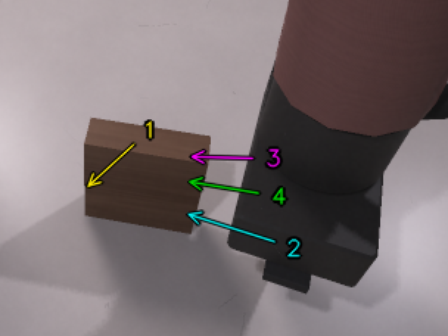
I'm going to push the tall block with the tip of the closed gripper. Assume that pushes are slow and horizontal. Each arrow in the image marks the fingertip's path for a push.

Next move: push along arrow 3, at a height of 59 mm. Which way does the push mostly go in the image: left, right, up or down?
left

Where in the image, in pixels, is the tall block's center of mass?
[143, 178]

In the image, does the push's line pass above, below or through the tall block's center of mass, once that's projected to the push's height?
Through it

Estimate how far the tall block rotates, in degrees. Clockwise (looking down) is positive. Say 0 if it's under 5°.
0
